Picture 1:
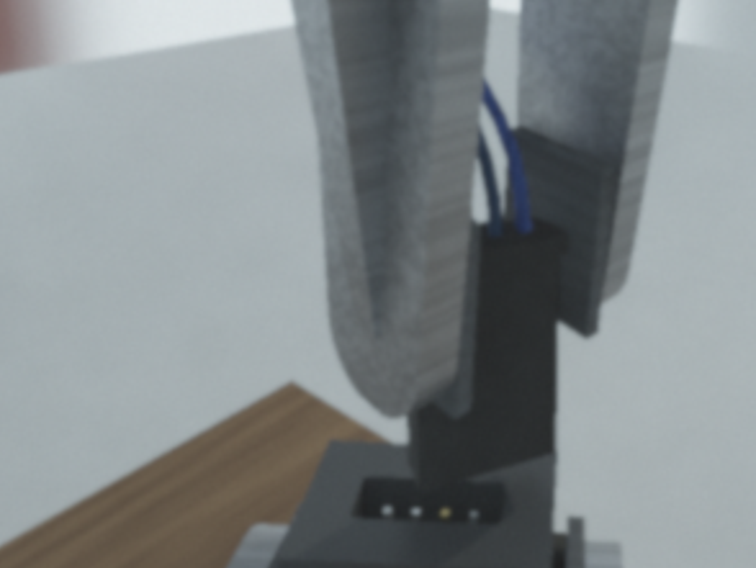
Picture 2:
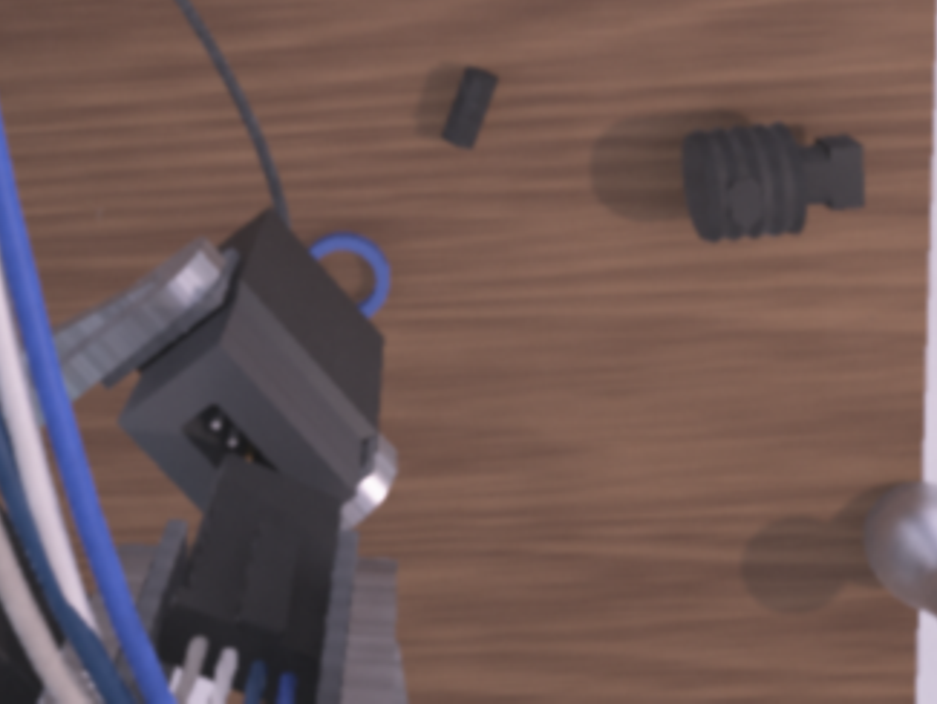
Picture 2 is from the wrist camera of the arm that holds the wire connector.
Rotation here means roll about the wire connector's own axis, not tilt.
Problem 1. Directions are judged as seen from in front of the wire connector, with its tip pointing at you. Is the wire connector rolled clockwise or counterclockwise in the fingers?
counterclockwise
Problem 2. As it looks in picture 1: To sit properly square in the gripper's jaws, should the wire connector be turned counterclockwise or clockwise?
counterclockwise
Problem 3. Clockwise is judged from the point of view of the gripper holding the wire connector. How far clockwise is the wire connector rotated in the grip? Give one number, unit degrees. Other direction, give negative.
22
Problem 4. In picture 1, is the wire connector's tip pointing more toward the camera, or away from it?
away
